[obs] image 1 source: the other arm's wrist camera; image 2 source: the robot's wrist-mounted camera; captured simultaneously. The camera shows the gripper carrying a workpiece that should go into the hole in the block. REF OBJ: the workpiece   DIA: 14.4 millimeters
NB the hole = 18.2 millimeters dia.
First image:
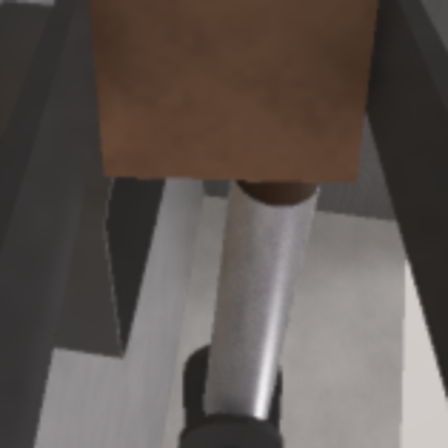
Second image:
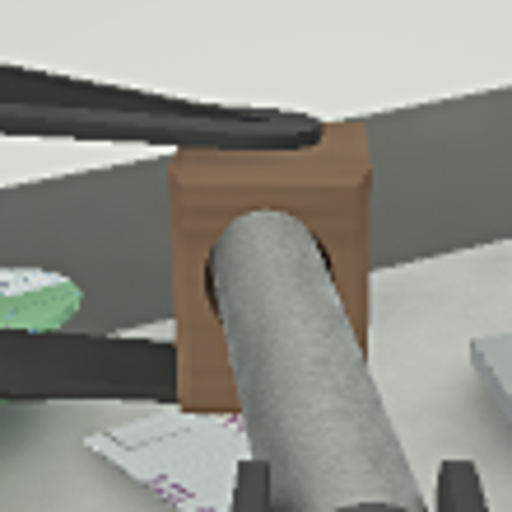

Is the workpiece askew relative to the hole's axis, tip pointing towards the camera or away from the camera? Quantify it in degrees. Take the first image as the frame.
towards, 8°
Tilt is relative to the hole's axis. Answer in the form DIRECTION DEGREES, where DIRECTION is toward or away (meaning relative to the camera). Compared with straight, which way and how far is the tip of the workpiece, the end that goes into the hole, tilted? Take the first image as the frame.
toward 8
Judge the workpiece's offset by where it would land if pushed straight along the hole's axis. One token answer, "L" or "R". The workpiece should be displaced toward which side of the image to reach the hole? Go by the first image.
L
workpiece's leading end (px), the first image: (276, 170)
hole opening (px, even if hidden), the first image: (248, 127)
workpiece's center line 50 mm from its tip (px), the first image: (248, 331)
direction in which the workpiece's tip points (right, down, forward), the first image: [0.06, -0.76, -0.65]
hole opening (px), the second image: (269, 281)
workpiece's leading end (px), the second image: (265, 263)
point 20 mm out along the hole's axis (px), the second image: (264, 324)
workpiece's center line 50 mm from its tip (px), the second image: (315, 423)
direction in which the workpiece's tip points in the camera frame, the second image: [-0.15, -0.50, 0.85]
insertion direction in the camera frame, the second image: [-0.01, -0.45, 0.90]
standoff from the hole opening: 8.7 mm
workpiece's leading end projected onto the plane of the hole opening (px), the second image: (267, 247)
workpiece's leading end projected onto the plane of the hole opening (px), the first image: (279, 128)
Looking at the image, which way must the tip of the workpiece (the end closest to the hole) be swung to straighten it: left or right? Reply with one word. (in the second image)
right
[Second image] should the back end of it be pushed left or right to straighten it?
left
